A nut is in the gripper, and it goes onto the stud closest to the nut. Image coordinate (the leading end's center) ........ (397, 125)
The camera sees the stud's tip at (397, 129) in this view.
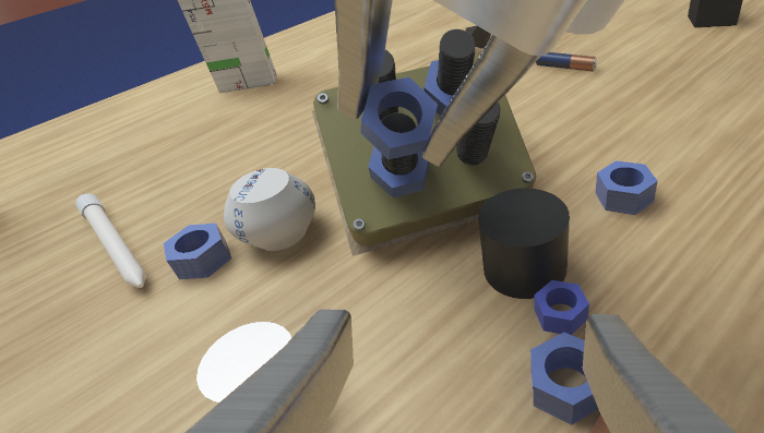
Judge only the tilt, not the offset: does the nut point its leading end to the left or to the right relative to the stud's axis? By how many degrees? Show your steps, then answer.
Leading end at (397, 125)
10 mm back along its center line: (399, 115)
If it were straight, that would be at (396, 113)
The difference has a component of 2.8 px to the right
At about 2.65 px/mm, that's 2.8 / 2.65 = 1.1 mm
Its rear end leans asin(1.1 / 10) = 6° that way, so its leading end points to the left
Answer: left, 6°

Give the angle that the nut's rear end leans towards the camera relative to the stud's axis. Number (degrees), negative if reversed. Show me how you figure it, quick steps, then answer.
If it were straight, the nut would be seen about 28° from end-on
It's seen about 23° from end-on
Its rear end leans 28 - 23 = 5° nearer to the camera, so its leading end points further from the camera
Answer: 5

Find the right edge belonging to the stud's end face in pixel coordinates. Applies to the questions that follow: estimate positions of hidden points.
(415, 128)

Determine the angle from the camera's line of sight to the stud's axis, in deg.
28°

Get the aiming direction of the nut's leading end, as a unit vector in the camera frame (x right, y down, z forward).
[-0.21, 0.19, 0.96]

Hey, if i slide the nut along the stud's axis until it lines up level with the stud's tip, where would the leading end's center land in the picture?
(397, 128)

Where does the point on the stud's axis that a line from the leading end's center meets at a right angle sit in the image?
(397, 126)
